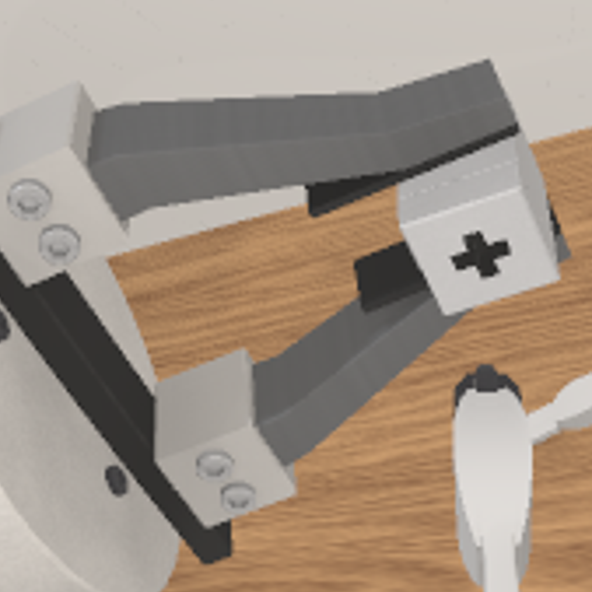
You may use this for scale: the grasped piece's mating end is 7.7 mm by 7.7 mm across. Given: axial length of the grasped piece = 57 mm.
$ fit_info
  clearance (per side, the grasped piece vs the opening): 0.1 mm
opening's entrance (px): x=481, y=255
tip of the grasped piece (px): x=485, y=377
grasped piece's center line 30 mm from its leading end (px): x=499, y=581
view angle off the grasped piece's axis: 44°
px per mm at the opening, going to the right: 7.4
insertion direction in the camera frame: [-0.04, -0.57, 0.82]
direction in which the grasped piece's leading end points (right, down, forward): [-0.04, -0.58, 0.82]
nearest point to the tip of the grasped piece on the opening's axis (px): x=493, y=398

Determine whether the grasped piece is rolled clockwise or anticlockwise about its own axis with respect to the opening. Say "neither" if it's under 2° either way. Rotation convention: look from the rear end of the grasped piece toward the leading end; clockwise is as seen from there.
clockwise

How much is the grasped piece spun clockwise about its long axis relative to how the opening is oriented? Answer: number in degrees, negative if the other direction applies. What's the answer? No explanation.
19

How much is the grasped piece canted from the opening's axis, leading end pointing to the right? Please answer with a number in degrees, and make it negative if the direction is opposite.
0

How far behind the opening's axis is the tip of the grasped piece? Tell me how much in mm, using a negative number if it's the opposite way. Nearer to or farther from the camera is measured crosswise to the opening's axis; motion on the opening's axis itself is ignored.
-4

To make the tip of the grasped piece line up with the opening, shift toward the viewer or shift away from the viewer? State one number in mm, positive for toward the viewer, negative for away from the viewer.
-4

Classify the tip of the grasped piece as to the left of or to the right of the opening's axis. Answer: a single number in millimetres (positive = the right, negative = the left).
-1
